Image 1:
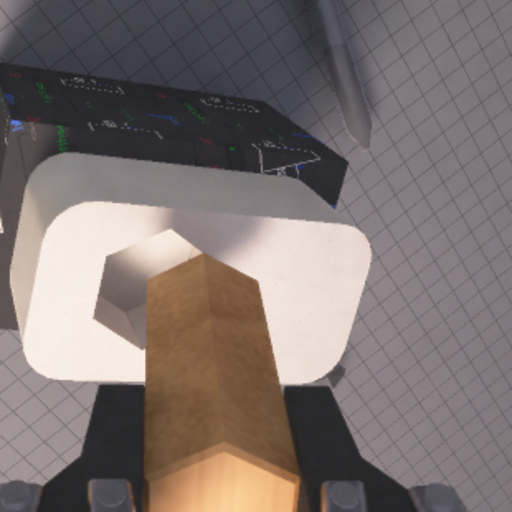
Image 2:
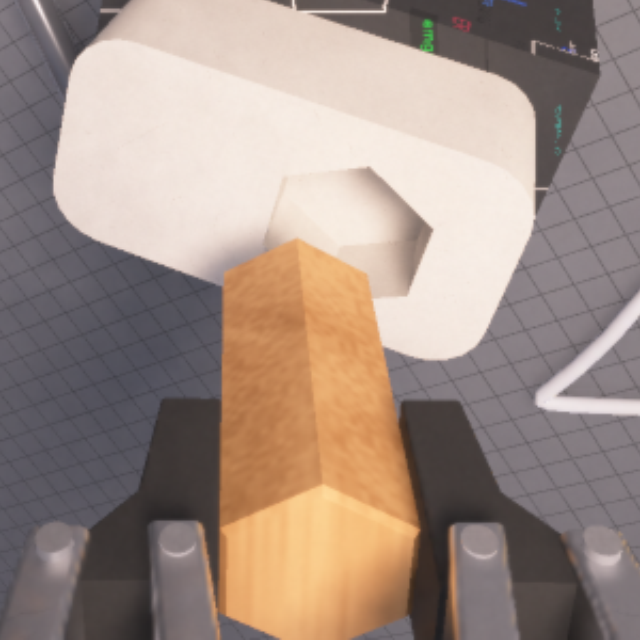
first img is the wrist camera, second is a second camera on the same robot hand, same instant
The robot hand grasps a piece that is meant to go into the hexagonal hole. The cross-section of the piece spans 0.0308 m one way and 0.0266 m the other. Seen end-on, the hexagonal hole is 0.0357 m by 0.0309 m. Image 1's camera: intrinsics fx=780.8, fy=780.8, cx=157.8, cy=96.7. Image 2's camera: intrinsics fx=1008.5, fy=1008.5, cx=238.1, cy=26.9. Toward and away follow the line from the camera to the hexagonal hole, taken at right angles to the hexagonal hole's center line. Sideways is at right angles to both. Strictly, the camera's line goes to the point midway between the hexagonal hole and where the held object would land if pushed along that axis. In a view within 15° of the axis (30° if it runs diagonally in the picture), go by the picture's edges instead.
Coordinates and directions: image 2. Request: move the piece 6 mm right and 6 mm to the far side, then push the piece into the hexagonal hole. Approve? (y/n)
No. That move goes the wrong way. Swing the piece's tail end 14.4 degrees left and 7.6 degrees to the far side, pivoting on its tip. Turn it 12.6 degrees clockwise, as seen from its tail end. Move the piece 6 mm right and 6 mm to the near side. Then push it straight in.
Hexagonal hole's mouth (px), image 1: (155, 290)
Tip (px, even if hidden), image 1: (201, 304)
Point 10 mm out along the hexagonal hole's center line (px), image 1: (166, 311)
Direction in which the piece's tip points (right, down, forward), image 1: [0.00, -0.36, 0.93]
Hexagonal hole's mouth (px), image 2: (345, 237)
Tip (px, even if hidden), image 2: (293, 304)
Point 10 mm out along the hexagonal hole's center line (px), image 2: (336, 268)
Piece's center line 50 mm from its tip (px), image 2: (313, 520)
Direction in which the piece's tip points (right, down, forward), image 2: [0.00, -0.36, 0.93]
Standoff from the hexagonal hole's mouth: 17 mm
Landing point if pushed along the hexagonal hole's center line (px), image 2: (311, 250)
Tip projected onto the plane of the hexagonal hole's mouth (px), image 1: (180, 271)
